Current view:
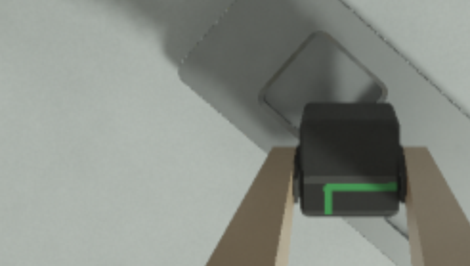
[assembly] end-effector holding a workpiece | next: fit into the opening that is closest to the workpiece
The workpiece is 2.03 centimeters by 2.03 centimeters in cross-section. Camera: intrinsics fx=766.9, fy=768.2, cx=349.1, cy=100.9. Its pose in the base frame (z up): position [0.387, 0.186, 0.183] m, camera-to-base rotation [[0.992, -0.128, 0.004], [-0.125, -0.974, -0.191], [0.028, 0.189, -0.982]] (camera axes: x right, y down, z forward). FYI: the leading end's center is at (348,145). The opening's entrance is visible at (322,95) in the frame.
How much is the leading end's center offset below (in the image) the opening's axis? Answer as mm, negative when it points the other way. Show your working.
Leading end at (348,145), opening at (322,95)
Gap along the axis ≈ 8.4 mm
Pushed straight in, it lands at (347,136)
Its miss has a component of 41.4 px toward the bottom of the picture
Scale that way ≈ 4.13 px/mm
Offset = 41.4 / 4.13 = 10.0 mm
Final answer: 10.0

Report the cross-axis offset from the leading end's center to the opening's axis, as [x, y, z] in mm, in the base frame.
[-4.6, 10.7, 0.0]

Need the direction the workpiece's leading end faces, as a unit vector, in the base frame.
[0.02, -0.01, -1.00]

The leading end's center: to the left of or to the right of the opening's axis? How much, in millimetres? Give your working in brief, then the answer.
Leading end at (348,145), opening at (322,95)
Gap along the axis ≈ 8.4 mm
Pushed straight in, it lands at (347,136)
Its miss has a component of 24.9 px to the right
Scale that way ≈ 4.22 px/mm
Offset = 24.9 / 4.22 = 5.9 mm
Final answer: 5.9 mm right

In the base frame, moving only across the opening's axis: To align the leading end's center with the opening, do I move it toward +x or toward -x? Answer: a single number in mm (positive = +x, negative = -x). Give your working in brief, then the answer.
Move to the right ≈ -5.9 mm, along [0.99, -0.12, 0.00]
Move toward the bottom of the picture ≈ -10.0 mm, along [-0.12, -0.99, 0.00]
x: -5.9 × 0.99 + -10.0 × -0.12 = -4.6 mm
Final answer: -4.6

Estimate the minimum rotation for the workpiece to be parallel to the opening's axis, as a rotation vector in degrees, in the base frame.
[0, 1, 0]

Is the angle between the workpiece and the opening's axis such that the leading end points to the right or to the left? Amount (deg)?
1° right

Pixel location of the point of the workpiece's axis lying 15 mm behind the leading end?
(349,162)

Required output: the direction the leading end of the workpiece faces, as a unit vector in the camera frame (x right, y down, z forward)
[-0.01, -0.18, 0.98]

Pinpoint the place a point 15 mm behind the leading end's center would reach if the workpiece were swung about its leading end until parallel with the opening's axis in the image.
(350,163)
